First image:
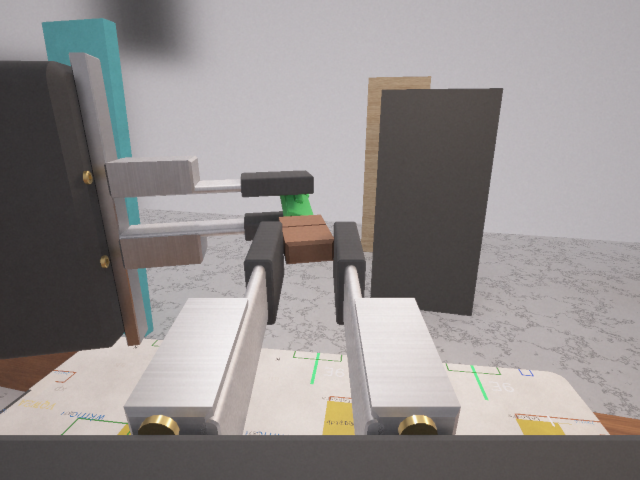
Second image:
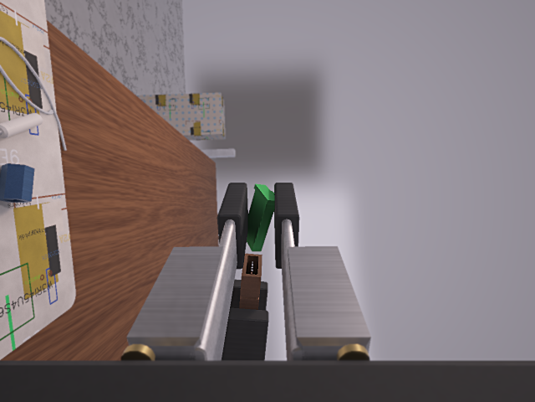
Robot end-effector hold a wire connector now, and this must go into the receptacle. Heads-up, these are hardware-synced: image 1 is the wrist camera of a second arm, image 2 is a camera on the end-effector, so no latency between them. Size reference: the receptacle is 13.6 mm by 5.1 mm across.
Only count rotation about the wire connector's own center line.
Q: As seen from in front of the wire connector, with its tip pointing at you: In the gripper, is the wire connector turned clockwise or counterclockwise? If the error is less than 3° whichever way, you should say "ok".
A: clockwise
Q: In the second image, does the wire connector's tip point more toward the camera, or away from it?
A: away
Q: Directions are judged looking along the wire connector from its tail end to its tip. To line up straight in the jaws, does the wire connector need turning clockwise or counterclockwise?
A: clockwise
